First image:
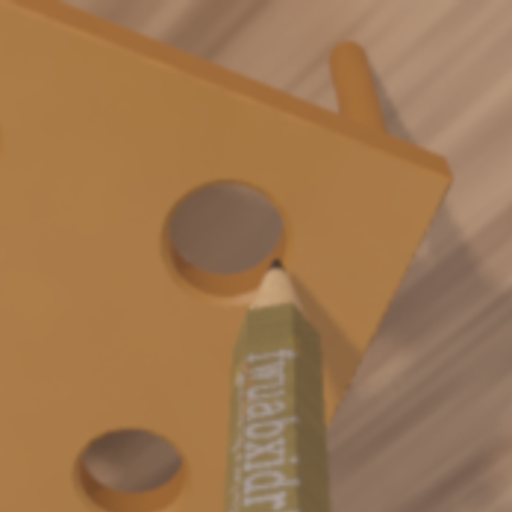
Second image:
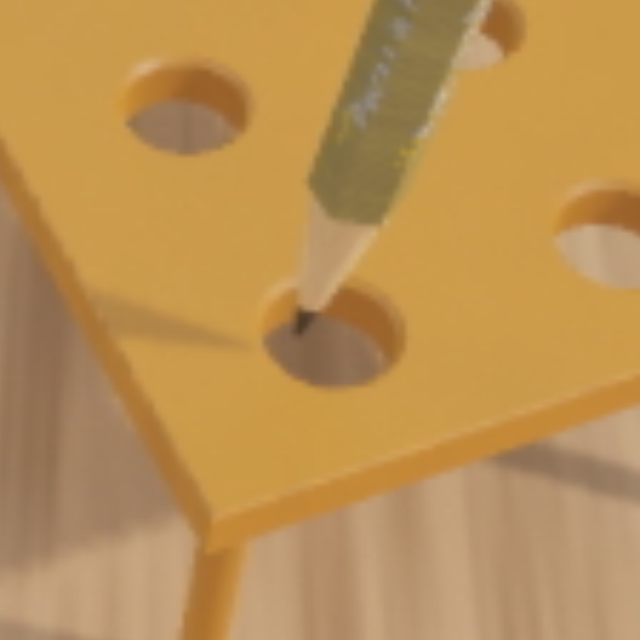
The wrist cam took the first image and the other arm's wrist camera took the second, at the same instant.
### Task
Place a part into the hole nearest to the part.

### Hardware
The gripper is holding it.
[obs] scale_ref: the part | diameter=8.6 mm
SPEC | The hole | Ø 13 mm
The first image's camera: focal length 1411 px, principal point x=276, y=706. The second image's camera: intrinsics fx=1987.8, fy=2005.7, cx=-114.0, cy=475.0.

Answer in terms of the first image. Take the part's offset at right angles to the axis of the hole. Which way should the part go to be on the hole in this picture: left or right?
left
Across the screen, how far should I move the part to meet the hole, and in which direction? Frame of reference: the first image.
5.1 mm to the left
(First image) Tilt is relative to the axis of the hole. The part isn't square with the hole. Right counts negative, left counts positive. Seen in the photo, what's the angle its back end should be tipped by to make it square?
-3°
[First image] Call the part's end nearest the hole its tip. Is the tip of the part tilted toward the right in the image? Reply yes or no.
yes
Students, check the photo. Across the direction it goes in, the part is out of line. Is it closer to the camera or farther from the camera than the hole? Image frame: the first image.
Farther
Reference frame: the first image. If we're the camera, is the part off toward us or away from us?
away from us
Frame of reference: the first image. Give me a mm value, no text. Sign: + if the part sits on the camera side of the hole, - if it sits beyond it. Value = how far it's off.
-0.8
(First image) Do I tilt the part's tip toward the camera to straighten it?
Yes.
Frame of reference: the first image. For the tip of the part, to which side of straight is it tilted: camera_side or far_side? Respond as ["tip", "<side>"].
["tip", "far_side"]
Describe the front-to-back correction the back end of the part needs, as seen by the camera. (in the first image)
Leaning away from the camera
